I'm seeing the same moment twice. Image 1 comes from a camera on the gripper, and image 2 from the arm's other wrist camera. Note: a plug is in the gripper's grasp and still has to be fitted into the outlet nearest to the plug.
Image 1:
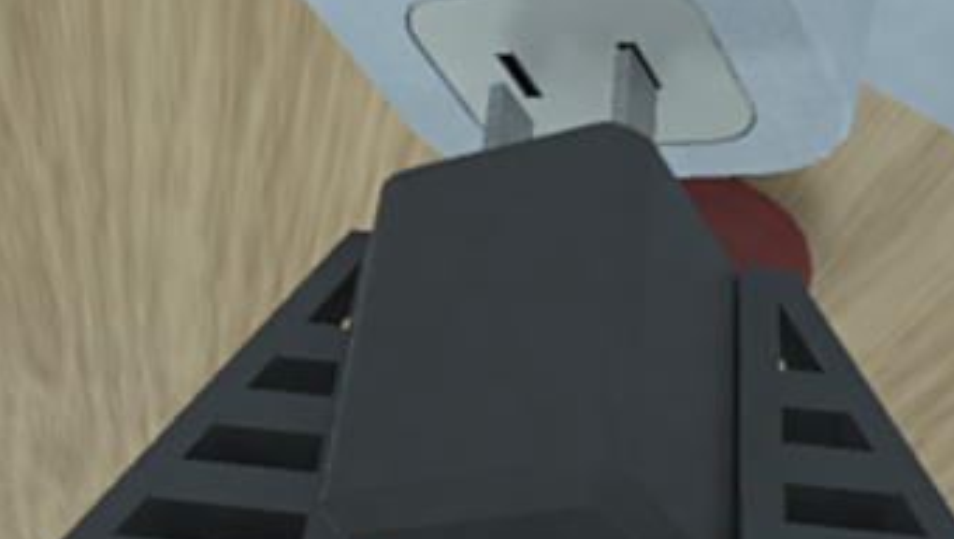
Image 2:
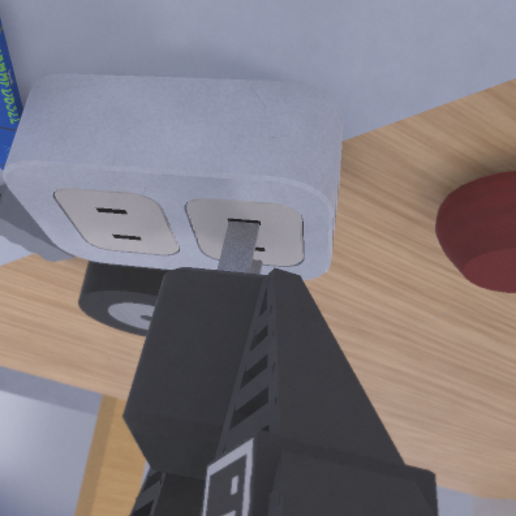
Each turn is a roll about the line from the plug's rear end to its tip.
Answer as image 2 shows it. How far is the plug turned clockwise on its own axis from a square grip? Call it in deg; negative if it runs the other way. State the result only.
-28
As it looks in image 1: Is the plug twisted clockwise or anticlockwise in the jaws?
Anticlockwise
